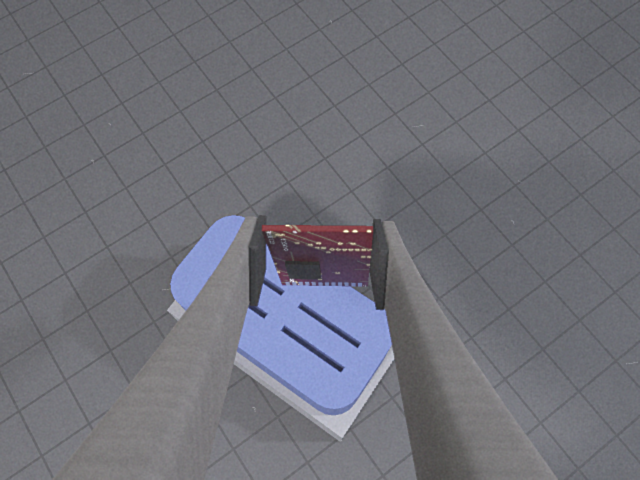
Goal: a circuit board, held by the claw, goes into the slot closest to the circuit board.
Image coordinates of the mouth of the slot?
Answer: [328, 324]
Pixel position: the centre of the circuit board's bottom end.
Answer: [324, 283]
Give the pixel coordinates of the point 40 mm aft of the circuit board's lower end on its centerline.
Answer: [318, 236]
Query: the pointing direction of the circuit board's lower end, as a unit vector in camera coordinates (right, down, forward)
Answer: [0.05, 0.36, 0.93]
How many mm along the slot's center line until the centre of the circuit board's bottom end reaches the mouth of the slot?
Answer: Unclear from nearly end-on: probably 35 to 58 mm. A side view would help.
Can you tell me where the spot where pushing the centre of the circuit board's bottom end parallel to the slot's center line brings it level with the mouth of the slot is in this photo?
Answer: [325, 316]
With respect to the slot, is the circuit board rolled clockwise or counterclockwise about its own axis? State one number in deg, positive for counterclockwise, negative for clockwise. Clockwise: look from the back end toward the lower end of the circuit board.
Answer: +33.2
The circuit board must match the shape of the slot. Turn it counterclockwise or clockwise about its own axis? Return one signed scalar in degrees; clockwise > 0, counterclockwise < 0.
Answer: +33.2
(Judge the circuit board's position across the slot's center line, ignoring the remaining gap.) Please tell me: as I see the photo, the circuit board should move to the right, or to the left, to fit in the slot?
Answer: To the right
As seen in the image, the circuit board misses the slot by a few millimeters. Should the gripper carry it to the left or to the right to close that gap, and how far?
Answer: To the right, 1 mm
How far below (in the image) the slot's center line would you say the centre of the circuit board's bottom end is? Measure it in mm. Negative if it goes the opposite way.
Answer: -3
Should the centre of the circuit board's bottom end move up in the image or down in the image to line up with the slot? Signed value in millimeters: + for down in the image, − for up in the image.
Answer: +3
